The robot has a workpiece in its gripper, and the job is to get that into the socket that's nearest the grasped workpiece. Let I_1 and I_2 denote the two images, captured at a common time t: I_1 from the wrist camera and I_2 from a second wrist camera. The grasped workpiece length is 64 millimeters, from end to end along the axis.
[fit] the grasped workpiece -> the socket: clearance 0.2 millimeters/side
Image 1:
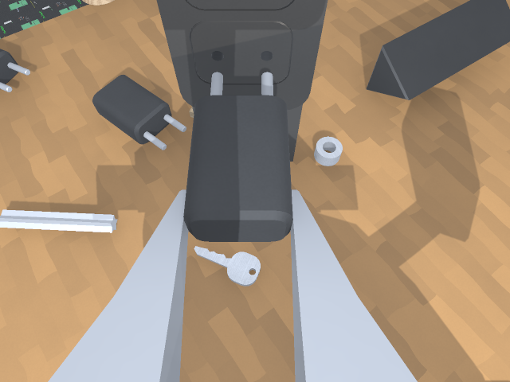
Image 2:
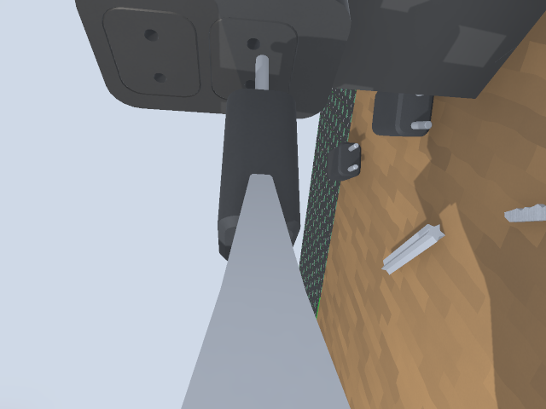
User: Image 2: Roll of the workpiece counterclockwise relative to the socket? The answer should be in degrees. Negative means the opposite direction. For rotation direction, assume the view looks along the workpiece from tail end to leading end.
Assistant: 0

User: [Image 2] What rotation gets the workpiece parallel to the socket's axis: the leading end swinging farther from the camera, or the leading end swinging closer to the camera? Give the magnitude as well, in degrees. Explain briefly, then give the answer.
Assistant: If it were straight, the workpiece would be seen about 44° from end-on
It's seen about 44° from end-on
Its tail end leans 44 - 44 = 0°
=> 0 degrees

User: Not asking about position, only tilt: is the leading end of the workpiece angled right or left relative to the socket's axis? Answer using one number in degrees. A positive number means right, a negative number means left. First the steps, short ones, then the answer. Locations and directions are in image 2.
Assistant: Leading end at (260, 80)
30 mm back along its center line: (258, 148)
If it were straight, that would be at (258, 148)
The difference has a component of 0.0 px left
At about 3.11 px/mm, that's 0.0 / 3.11 = 0.0 mm
Its tail end leans asin(0.0 / 30) = 0° that way
=> 0
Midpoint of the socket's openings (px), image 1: (242, 55)
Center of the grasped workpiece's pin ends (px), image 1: (242, 75)
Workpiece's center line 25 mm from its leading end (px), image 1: (241, 127)
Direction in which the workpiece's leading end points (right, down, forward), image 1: [0.00, -0.88, 0.47]
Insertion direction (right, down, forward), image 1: [0.00, -0.88, 0.47]
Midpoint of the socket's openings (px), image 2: (252, 65)
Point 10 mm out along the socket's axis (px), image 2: (251, 85)
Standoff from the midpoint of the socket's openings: 7.1 mm
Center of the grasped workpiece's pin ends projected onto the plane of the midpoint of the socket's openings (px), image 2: (260, 66)
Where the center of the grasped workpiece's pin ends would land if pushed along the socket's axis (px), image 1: (242, 62)
